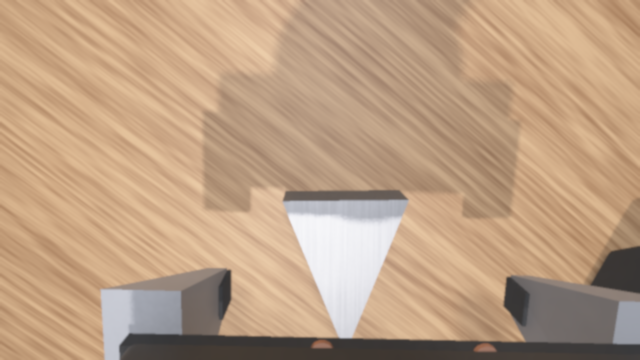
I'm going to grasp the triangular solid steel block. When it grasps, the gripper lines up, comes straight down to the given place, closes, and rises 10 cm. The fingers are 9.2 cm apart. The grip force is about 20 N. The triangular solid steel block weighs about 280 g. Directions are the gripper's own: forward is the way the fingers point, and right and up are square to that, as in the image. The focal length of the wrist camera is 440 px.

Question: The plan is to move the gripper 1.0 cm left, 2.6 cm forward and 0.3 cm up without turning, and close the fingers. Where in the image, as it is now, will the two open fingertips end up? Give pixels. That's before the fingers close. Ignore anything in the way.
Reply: [218, 249] and [451, 255]

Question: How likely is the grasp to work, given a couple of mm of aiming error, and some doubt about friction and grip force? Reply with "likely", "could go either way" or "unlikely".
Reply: unlikely
